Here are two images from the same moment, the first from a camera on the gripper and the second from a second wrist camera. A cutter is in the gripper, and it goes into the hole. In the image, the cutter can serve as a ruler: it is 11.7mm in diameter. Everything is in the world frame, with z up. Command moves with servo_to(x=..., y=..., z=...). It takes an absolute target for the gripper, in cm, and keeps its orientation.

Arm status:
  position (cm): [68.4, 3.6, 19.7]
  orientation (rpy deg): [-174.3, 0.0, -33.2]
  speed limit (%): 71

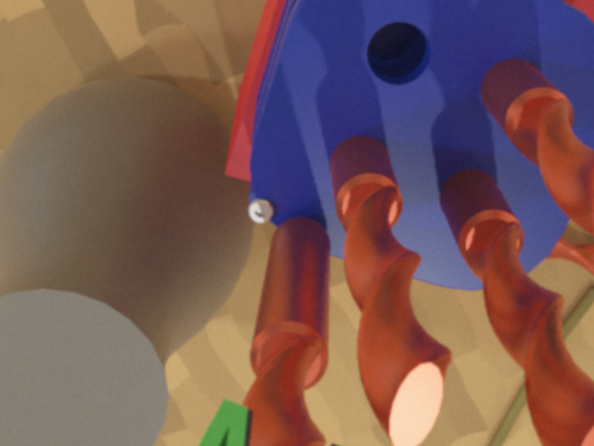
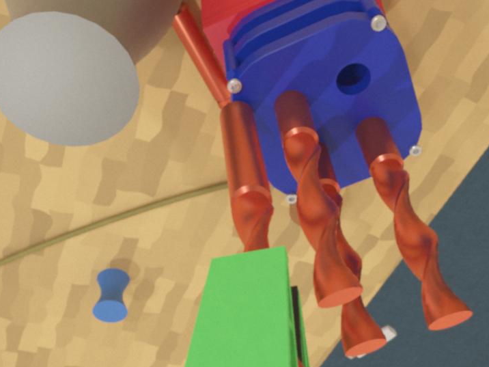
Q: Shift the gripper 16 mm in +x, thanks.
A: servo_to(x=70.0, y=3.6, z=19.7)
